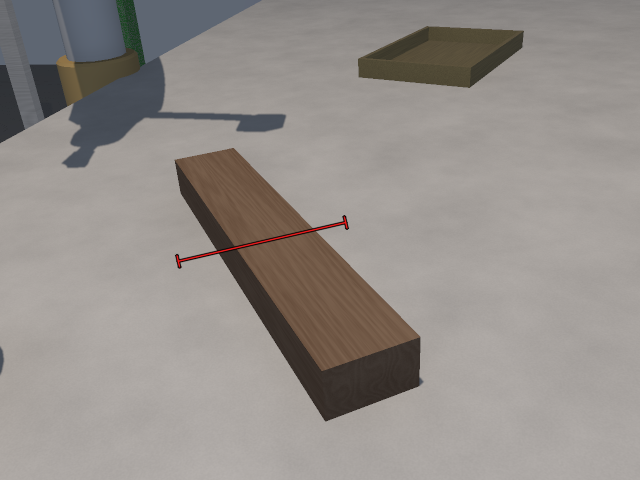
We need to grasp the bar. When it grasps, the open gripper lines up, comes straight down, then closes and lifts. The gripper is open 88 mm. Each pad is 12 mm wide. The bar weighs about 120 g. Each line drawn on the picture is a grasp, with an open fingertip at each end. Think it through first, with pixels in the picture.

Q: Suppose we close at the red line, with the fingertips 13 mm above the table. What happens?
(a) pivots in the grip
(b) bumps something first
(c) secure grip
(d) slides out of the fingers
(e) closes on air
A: Open fingertips: [178, 261] and [345, 222]
Way in: clear.
The fingers overlap it by 10 mm from their tips.
Width at the pads: 39 mm
Once gripped, the pads press on it head-on.
Weight: about 120 g
Center of mass: [265, 244], 0 mm horizontally from the middle of where it's gripped
The pads can hold that.
Answer: c
